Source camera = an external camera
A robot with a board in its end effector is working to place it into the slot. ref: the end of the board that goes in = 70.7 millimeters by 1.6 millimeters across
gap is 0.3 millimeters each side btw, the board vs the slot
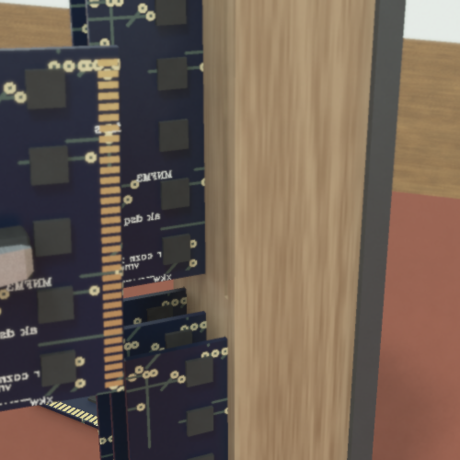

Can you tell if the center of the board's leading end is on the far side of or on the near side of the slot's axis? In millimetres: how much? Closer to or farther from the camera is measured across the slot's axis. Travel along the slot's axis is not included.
16.2 mm to the near side
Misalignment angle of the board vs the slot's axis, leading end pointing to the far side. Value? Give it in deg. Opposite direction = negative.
-1.0
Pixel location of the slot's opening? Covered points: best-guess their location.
(225, 152)
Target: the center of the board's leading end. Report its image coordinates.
(121, 230)
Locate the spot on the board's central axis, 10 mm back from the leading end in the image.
(68, 235)
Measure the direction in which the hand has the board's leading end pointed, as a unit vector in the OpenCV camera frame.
[0.90, -0.12, 0.41]
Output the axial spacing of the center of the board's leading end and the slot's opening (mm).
29.5
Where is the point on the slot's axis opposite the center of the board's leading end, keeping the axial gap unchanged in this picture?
(91, 168)
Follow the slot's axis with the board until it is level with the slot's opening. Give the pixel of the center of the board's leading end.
(262, 208)
